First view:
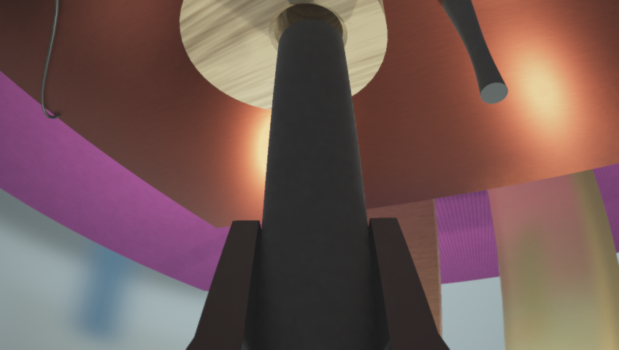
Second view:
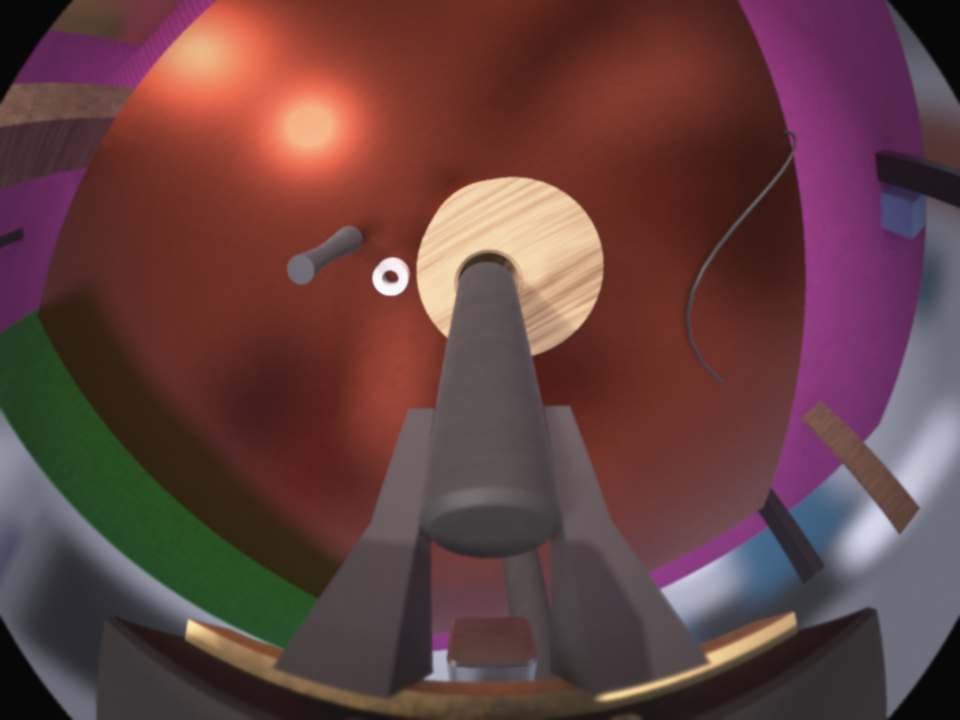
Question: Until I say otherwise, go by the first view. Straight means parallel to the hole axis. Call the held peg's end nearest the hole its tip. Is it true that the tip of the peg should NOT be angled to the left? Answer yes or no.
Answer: yes
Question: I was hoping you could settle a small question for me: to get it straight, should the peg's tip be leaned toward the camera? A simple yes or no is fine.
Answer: Yes
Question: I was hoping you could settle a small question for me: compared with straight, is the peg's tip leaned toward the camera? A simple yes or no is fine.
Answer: No
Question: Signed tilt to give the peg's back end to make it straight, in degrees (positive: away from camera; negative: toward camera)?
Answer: +5°
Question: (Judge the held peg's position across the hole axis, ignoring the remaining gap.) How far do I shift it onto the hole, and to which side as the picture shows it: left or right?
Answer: 1.9 mm to the left
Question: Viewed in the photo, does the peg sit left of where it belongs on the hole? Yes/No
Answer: No
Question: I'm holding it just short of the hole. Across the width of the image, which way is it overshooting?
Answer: To the right.
